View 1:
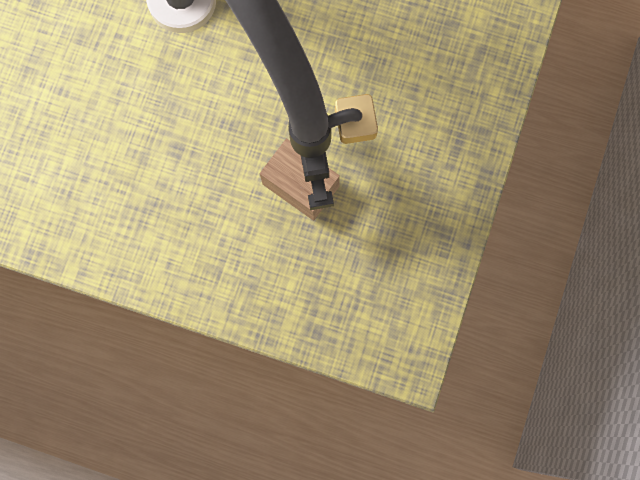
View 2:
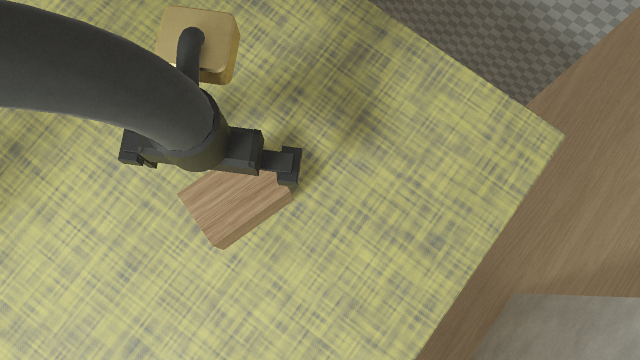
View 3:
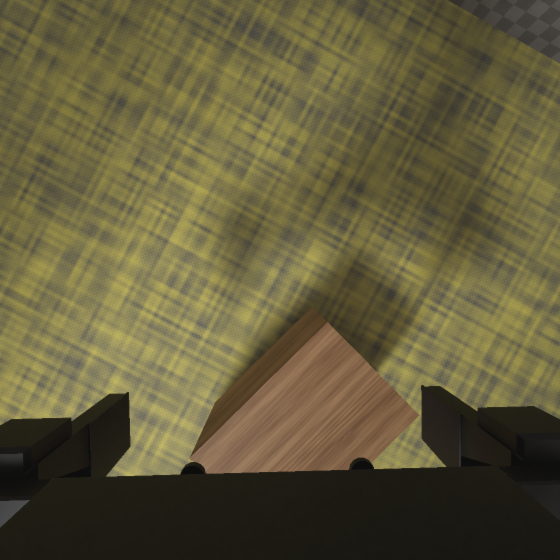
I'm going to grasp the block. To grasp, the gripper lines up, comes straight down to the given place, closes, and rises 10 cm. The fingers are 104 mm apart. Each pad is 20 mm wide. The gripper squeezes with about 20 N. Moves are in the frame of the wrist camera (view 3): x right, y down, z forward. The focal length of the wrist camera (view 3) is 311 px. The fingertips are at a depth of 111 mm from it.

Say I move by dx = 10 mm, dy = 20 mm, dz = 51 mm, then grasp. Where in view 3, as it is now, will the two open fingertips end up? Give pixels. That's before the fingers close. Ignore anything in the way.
[196, 413] and [396, 408]

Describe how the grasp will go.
It's held firmly, and lifts cleanly.

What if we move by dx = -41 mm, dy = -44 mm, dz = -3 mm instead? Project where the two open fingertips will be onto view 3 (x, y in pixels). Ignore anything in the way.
[7, 294] and [307, 289]

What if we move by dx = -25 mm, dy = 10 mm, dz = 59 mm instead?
[136, 387] and [326, 383]

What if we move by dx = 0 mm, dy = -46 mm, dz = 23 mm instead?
[155, 286] and [397, 282]

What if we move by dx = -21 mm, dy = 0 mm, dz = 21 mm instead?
[103, 396] and [349, 390]

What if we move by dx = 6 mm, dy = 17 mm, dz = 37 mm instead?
[180, 420] and [398, 414]

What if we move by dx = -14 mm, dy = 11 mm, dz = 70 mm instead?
[163, 383] and [342, 379]

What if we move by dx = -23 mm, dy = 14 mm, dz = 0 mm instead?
[65, 460] and [358, 452]
